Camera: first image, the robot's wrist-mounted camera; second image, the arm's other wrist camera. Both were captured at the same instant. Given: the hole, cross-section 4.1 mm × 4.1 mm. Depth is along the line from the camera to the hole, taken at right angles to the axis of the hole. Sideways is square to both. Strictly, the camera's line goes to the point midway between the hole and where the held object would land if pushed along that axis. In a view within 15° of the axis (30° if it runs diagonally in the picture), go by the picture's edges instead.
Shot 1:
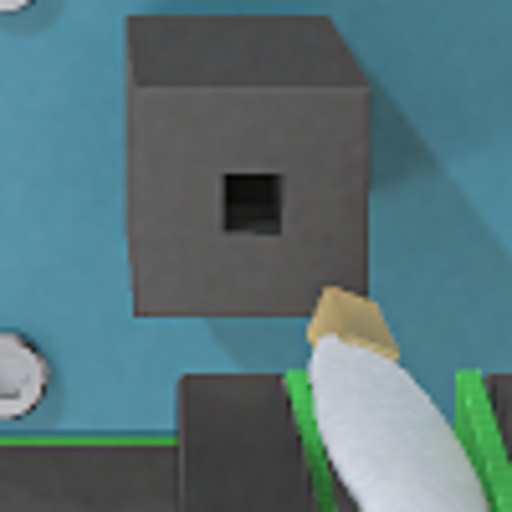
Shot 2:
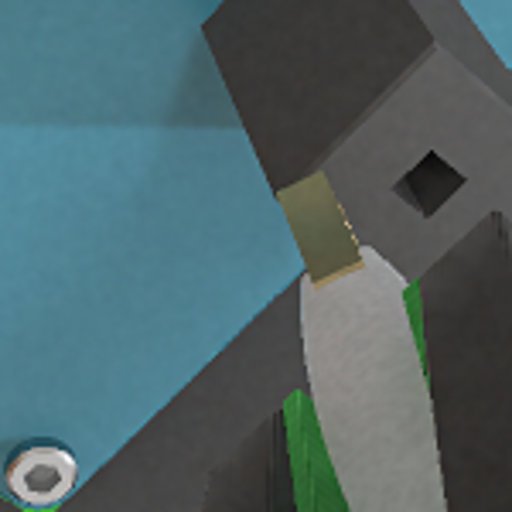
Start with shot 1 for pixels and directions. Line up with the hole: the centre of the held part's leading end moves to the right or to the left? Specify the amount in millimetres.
left, 5.9 mm

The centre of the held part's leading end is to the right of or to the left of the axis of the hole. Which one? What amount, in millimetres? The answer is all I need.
right, 5.9 mm

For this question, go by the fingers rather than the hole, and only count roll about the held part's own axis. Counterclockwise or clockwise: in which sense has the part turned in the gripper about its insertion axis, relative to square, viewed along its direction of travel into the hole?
Clockwise

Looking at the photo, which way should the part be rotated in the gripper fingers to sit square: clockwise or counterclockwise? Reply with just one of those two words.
counterclockwise

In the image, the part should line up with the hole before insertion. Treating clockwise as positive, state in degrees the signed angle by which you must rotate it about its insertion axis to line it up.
-21.5°

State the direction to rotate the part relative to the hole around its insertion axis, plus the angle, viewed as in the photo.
counterclockwise, 21.5°

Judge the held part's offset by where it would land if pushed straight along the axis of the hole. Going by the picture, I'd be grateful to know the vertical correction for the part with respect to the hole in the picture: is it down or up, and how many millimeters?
Up, 7.3 mm

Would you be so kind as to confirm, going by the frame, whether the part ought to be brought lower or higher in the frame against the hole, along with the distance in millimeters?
Higher, 7.3 mm

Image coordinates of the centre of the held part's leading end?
(341,317)

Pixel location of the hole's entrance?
(252,204)

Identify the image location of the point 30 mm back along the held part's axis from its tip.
(401,463)

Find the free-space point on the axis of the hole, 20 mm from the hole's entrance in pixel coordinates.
(275,279)

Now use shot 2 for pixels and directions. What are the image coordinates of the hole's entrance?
(429,184)

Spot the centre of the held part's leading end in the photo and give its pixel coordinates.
(308,199)

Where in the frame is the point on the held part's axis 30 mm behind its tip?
(420,461)

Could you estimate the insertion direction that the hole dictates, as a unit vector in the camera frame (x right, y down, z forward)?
[-0.16, -0.54, 0.82]

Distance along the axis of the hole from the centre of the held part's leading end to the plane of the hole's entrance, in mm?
1.7 mm

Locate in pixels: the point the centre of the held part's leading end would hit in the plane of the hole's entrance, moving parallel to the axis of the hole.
(303,187)

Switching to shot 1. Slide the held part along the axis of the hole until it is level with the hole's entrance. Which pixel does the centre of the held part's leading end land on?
(338,310)
